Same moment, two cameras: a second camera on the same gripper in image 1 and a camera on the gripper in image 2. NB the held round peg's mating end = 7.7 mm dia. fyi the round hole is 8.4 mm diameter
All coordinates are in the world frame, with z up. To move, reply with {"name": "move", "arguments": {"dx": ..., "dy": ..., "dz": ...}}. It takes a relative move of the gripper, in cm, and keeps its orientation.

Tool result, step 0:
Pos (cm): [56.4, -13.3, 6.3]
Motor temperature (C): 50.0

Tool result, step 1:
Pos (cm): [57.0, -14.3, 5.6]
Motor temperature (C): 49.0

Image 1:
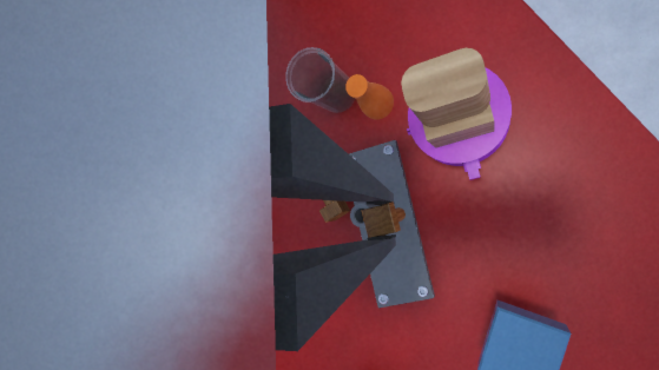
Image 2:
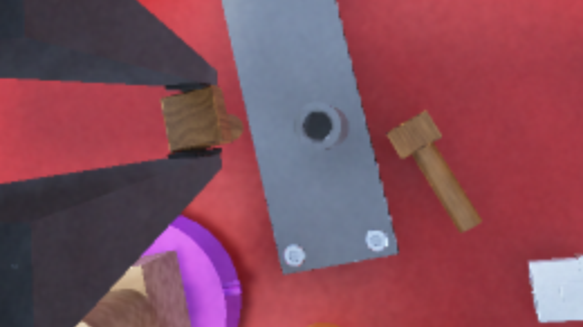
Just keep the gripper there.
{"name": "move", "arguments": {"dx": 0.0, "dy": 0.0, "dz": 0.0}}
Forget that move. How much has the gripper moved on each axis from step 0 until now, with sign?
[0.6, -1.0, -0.7]
